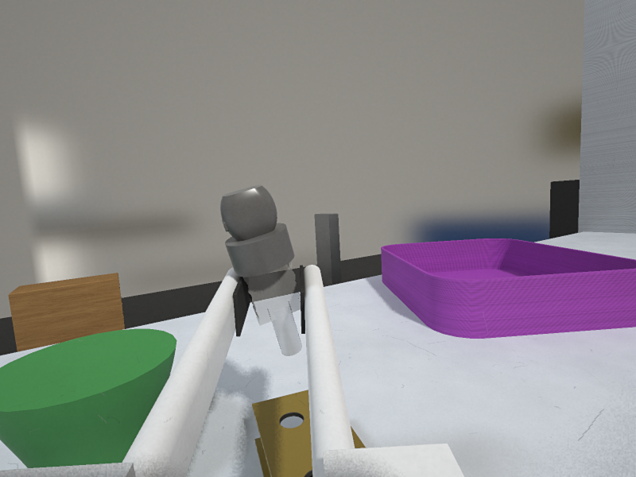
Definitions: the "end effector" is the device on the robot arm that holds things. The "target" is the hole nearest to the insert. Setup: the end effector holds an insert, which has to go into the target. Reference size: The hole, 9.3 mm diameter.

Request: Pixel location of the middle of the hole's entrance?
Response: (291, 419)
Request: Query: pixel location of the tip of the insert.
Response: (292, 349)
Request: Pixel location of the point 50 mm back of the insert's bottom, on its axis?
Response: (253, 226)
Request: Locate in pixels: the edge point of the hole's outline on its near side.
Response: (292, 427)
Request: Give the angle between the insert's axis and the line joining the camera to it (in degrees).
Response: 56.8 degrees
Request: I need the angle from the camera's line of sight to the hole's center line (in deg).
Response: 55.7 degrees
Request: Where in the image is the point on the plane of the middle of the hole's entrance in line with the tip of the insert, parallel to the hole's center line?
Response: (296, 419)
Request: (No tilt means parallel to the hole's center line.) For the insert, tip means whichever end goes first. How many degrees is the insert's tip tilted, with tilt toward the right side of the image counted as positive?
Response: 11.8°
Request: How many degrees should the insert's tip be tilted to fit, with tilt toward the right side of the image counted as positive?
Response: -11.8°
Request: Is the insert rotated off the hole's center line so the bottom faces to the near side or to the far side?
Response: far side
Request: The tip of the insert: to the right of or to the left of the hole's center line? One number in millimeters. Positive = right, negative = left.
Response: 2.0
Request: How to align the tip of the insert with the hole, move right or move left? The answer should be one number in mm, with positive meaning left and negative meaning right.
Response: 2.0
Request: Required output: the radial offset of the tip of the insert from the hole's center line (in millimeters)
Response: 2.0 mm
